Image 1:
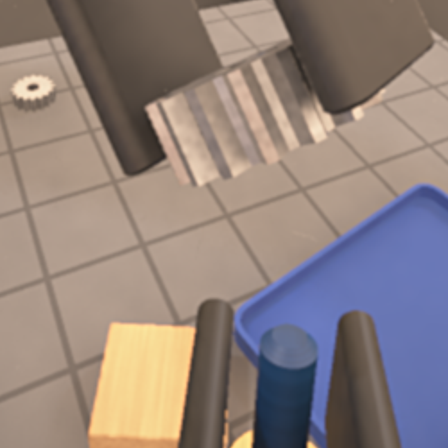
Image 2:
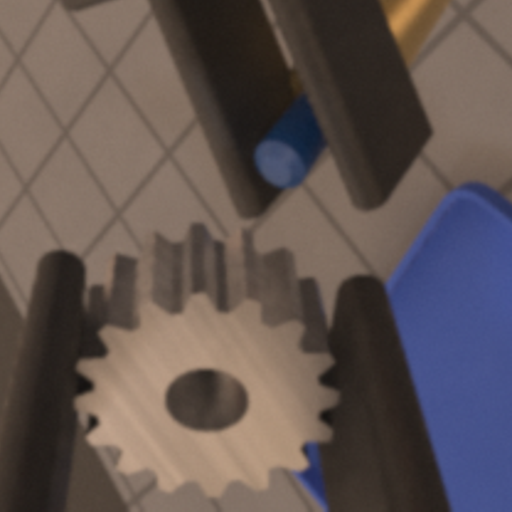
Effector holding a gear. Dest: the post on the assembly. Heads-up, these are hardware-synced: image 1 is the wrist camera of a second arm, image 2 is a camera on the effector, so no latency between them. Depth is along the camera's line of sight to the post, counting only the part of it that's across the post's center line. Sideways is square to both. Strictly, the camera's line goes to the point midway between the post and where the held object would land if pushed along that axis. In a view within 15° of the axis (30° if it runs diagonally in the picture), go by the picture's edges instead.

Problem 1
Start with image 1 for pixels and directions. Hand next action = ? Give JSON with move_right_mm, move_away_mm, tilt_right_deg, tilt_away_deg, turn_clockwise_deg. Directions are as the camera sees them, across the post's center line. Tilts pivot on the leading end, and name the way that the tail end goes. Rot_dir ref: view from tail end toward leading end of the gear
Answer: {"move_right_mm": 3.3, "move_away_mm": -1.8, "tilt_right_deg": 29, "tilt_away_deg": -10, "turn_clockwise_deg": 0}
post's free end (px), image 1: [289, 335]
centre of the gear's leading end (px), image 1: [280, 134]
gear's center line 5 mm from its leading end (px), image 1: [263, 96]
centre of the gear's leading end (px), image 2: [204, 322]
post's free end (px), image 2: [275, 171]
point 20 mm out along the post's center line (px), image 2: [203, 268]
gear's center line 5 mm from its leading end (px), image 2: [205, 360]
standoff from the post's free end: 26.4 mm
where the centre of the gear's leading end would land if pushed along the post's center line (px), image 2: [300, 182]
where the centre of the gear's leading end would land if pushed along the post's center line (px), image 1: [265, 322]
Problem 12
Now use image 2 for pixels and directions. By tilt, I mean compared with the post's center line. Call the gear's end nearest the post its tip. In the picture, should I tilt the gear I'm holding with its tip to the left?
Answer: No
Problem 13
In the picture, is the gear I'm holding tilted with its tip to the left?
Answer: Yes
